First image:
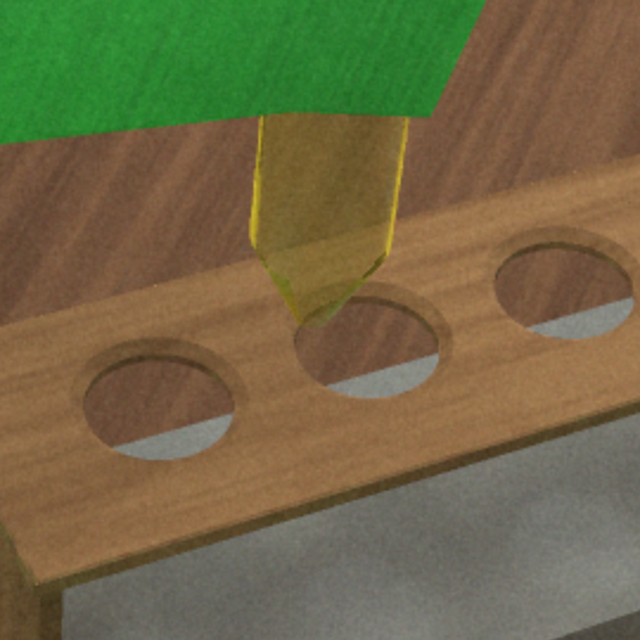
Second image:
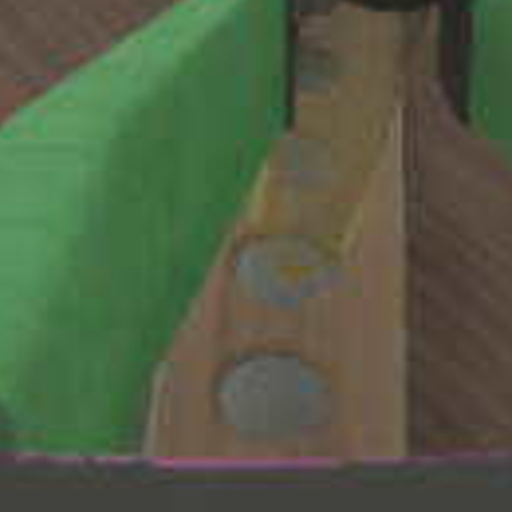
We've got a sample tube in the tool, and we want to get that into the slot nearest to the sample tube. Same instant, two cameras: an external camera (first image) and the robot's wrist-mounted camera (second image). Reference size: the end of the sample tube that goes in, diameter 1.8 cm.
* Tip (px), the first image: x=311, y=315
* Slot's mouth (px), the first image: x=367, y=339
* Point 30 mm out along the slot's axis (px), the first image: x=384, y=168
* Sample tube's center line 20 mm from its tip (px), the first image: x=323, y=213
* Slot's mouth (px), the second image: x=284, y=263
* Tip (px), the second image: x=287, y=275
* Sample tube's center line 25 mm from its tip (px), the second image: x=311, y=192
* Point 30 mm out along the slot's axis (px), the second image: x=293, y=161
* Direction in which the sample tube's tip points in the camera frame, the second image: [-0.15, 0.75, 0.65]
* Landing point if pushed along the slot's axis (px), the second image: x=284, y=300
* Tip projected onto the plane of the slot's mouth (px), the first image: x=307, y=360

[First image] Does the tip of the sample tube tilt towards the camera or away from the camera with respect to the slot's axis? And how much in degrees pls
6 degrees away

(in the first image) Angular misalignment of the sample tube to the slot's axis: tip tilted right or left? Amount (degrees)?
1 degree left

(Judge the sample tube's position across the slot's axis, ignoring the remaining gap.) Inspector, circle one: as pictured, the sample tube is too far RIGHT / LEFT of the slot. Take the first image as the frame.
Left

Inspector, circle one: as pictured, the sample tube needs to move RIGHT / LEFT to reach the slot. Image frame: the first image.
Right

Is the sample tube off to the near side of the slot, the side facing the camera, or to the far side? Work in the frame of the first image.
near

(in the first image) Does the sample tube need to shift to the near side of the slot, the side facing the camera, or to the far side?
far
